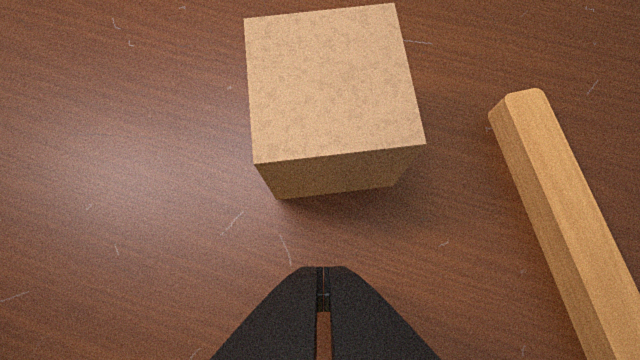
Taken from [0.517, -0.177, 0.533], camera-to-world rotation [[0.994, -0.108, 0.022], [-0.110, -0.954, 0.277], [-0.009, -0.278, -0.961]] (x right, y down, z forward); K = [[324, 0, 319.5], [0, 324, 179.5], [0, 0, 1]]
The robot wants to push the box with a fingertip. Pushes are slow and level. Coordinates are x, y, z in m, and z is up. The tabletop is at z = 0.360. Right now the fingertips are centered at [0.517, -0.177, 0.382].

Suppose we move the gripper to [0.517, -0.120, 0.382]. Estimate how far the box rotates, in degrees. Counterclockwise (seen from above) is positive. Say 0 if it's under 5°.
-9
